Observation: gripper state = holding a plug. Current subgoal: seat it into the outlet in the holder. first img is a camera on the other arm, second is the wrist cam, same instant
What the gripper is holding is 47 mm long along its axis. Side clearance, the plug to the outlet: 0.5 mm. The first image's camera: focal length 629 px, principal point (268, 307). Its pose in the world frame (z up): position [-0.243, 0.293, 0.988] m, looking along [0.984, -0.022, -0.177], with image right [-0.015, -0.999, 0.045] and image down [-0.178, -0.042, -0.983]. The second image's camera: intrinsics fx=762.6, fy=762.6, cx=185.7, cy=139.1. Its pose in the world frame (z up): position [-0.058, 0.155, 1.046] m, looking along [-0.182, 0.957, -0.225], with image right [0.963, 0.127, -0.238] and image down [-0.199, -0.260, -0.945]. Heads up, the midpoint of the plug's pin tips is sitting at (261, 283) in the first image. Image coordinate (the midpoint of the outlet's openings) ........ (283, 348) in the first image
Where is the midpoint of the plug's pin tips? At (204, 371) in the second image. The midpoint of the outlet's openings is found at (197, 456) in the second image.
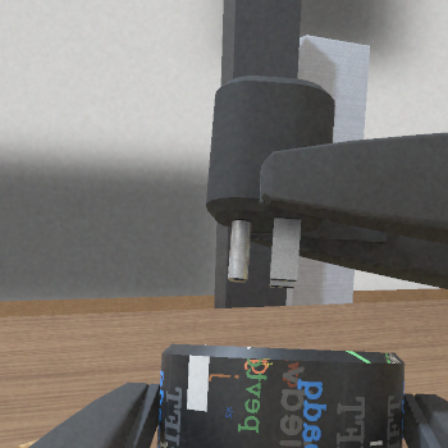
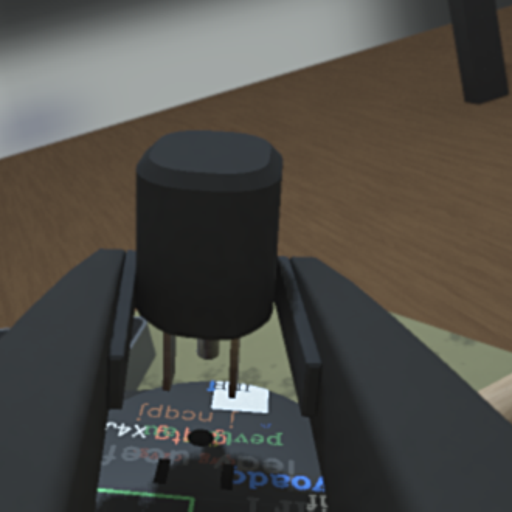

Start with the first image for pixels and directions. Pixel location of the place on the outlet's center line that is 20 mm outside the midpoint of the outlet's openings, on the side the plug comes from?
(286, 265)
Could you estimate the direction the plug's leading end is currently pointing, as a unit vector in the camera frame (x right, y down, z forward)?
[-0.07, 0.99, -0.09]
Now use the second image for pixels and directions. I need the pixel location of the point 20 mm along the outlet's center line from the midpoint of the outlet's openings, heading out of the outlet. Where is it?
(198, 367)
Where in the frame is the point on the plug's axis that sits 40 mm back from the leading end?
(210, 185)
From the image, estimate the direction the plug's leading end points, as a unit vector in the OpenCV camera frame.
[-0.02, 0.95, 0.30]
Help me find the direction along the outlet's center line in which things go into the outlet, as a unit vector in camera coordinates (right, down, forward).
[0.00, 0.97, 0.26]
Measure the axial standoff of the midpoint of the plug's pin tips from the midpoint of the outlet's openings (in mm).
16 mm
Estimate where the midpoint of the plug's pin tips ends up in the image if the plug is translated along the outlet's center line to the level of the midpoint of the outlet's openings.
(203, 437)
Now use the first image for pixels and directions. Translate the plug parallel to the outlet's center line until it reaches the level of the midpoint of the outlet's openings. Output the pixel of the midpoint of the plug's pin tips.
(258, 347)
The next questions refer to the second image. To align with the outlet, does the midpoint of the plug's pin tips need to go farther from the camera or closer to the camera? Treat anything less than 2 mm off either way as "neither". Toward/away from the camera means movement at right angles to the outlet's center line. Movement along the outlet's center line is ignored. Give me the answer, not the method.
Closer
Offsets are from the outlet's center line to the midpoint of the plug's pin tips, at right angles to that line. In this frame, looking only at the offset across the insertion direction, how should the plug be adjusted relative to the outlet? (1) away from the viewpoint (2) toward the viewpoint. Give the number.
2
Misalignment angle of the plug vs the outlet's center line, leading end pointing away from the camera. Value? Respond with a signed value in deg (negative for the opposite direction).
2
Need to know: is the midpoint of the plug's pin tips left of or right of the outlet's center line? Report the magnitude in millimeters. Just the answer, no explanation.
Right, 1 mm
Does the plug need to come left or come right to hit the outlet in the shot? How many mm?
Left, 1 mm
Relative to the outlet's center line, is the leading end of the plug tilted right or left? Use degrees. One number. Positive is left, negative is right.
1
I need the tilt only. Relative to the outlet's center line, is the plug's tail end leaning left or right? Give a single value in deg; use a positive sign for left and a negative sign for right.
-1
